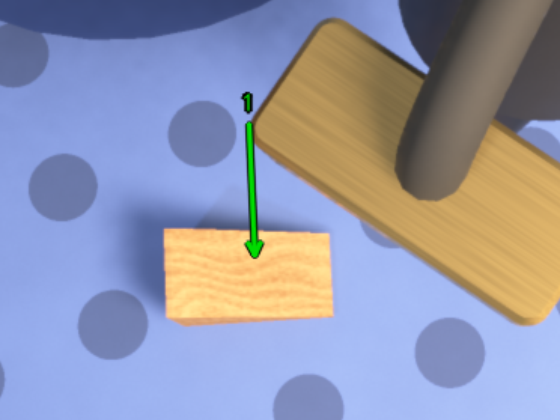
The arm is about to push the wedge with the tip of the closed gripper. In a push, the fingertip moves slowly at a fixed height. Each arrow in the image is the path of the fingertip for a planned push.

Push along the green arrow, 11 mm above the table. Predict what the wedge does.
It slides, and turns clockwise by about 25° (seen from above).
